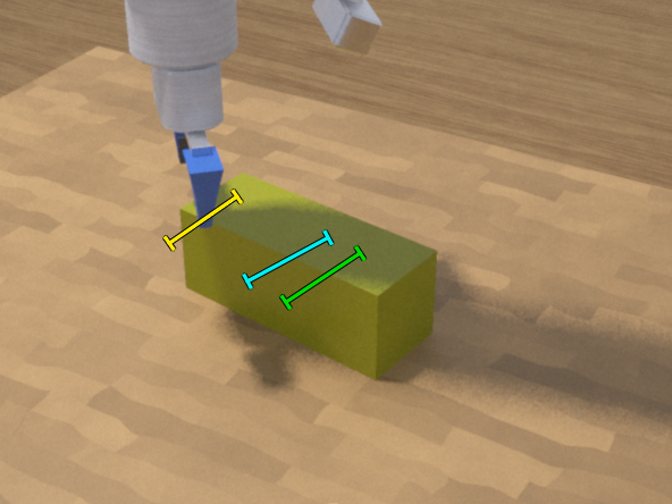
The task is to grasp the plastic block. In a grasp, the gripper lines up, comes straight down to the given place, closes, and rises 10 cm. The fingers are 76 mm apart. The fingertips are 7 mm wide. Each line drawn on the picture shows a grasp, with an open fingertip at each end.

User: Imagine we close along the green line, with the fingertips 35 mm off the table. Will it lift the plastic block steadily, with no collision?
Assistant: Yes
